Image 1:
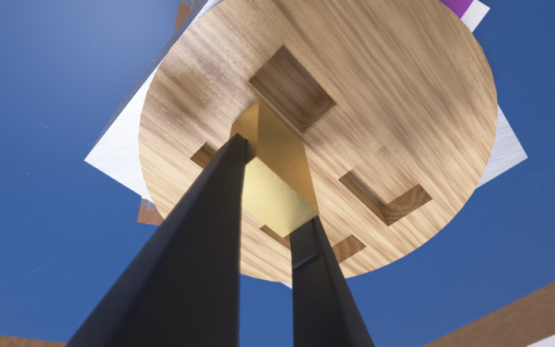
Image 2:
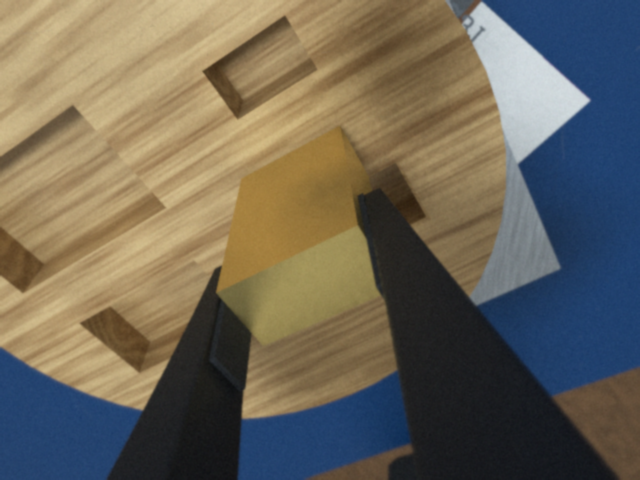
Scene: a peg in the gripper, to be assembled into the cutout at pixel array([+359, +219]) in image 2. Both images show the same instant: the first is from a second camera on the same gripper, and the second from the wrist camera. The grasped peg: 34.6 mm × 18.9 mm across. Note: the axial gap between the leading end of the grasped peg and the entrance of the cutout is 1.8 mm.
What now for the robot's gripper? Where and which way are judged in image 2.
Turn the peg 2 degrees counterclockwise, as seen from its rear end. Move the peg 15.7 mm right and 18.8 mm away from the camera. Then guide it straight in.
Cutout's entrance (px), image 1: [293, 93]
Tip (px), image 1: [269, 134]
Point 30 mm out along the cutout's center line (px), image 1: [299, 118]
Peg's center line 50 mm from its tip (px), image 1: [270, 193]
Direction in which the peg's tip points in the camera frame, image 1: [-0.04, -0.56, 0.83]
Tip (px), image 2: [305, 177]
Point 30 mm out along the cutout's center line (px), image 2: [369, 275]
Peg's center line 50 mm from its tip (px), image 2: [306, 276]
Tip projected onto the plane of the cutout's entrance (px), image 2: [305, 174]
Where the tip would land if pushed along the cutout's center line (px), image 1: [268, 133]
